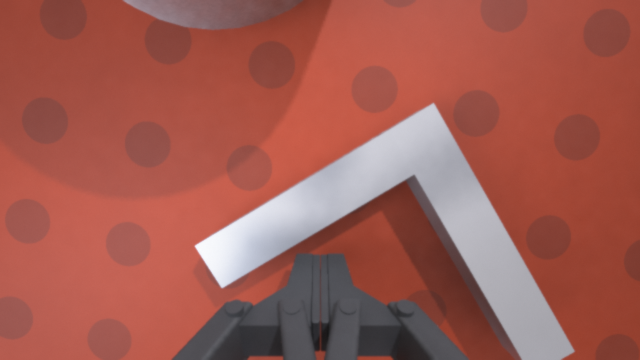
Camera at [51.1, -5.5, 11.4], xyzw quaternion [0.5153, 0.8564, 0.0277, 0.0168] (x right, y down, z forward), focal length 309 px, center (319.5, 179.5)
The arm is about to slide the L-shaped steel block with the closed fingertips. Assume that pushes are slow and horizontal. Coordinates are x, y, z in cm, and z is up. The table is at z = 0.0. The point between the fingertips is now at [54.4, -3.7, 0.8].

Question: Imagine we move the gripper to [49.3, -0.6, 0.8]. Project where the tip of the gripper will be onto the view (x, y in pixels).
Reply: [468, 180]

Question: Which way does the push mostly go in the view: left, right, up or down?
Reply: right

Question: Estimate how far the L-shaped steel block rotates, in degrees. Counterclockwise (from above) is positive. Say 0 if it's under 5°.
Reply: 0
